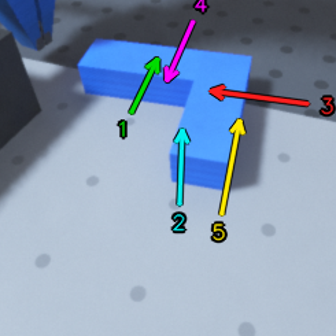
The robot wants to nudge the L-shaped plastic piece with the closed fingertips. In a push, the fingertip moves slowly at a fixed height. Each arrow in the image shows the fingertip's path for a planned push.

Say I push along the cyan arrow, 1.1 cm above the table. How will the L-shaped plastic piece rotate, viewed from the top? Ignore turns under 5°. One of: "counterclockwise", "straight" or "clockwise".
straight
